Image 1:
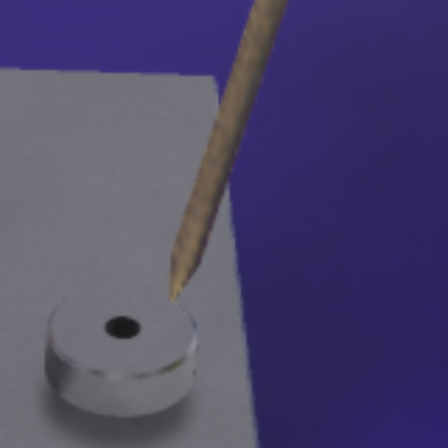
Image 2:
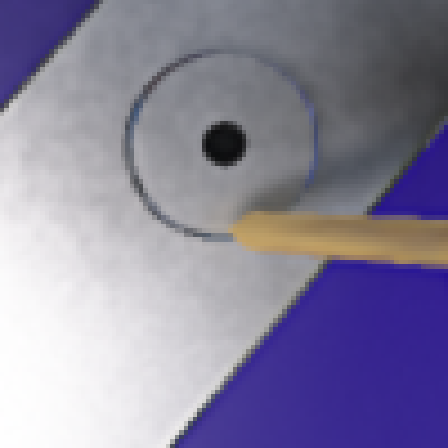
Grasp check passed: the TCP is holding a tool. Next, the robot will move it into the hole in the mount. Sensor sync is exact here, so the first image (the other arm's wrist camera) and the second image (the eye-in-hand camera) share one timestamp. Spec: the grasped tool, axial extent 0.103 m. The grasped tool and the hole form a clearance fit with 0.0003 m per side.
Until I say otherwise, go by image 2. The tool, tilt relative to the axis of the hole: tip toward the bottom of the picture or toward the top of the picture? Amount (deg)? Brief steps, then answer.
Tip at (231, 229)
20 mm back along its center line: (361, 238)
If it were straight, that would be at (264, 236)
The difference has a component of 2.8 px toward the bottom of the picture
At about 16.12 px/mm, that's 2.8 / 16.12 = 0.2 mm
Its rear end leans asin(0.2 / 20) = 1° that way, so its tip points toward the top of the picture
=> Up, 1°
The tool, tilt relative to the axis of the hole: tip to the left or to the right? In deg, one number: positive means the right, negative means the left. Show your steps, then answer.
Tip at (231, 229)
20 mm back along its center line: (361, 238)
If it were straight, that would be at (264, 236)
The difference has a component of 99.5 px to the right
At about 15.91 px/mm, that's 99.5 / 15.91 = 6.3 mm
Its rear end leans asin(6.3 / 20) = 18° that way, so its tip points to the left
=> -18
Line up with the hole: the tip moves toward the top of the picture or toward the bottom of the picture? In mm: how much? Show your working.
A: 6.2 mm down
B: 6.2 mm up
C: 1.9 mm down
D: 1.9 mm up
Tip at (231, 229), hole at (224, 144)
Gap along the axis ≈ 6.7 mm
Pushed straight in, it lands at (222, 228)
Its miss has a component of 84.1 px toward the bottom of the picture
Scale that way ≈ 13.64 px/mm
Offset = 84.1 / 13.64 = 6.2 mm
=> B
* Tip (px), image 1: (171, 301)
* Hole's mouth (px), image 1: (122, 327)
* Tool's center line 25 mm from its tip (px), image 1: (256, 45)
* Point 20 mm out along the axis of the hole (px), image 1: (134, 144)
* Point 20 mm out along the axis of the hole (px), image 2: (255, 138)
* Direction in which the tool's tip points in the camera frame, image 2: [-0.53, 0.09, 0.84]
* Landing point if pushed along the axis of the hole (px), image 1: (166, 361)
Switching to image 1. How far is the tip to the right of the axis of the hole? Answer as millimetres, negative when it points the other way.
4.3
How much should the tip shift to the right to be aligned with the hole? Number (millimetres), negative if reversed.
-4.3
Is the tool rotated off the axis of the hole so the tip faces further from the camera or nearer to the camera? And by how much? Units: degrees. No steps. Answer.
Nearer, 13°
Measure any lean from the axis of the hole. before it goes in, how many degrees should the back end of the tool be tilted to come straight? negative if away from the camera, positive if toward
+13°
